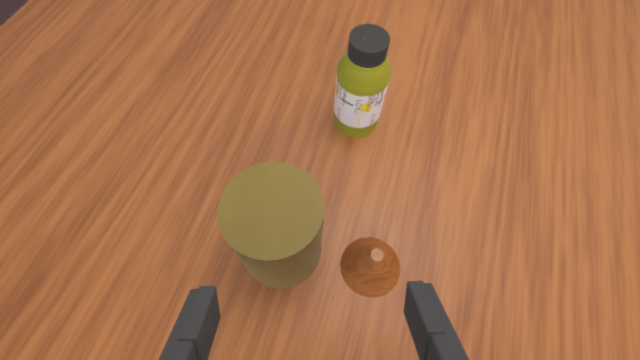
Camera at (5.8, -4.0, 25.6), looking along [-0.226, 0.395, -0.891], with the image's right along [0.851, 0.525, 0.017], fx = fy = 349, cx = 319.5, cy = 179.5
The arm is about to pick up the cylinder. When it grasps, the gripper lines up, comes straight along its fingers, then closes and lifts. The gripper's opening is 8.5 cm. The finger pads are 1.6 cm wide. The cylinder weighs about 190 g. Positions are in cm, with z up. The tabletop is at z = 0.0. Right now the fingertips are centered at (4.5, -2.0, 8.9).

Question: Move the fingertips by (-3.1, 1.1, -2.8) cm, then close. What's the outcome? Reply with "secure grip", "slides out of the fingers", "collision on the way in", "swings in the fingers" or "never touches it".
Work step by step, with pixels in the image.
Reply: Open fingertips: (199, 260) and (351, 257)
Their height above the table: 6.1 cm
Way in: clear.
The fingers overlap it by 1.4 cm from their tips.
They meet a corner or a slope.
That's too steep for friction to hold.
Answer: slides out of the fingers
